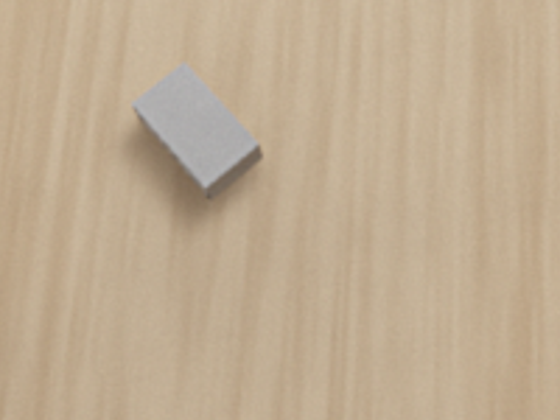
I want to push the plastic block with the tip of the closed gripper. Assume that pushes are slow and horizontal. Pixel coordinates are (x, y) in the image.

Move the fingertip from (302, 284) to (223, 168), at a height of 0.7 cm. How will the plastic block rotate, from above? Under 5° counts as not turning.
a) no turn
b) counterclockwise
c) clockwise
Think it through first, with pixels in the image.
In the image, it goes mostly up.
The center of mass is at (197, 130).
The push's line passes through the center of mass.
Pushing up, through the center of mass, slides it with almost no turn.
Answer: a
